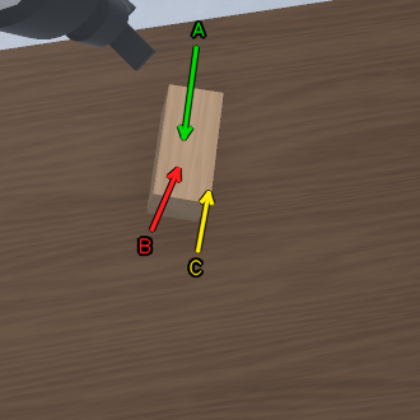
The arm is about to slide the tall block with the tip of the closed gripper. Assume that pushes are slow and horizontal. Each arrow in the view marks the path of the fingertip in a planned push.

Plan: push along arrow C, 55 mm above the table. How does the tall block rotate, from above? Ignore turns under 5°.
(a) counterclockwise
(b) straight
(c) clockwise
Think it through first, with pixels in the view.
The push goes from (197, 250) to (208, 192).
In the view, it goes mostly up.
The center of mass is at (183, 155). Projected to the push's height, it's at (188, 144).
The push's line passes right of the center of mass.
Pushing up, right of the center of mass, turns it counterclockwise.
Answer: a
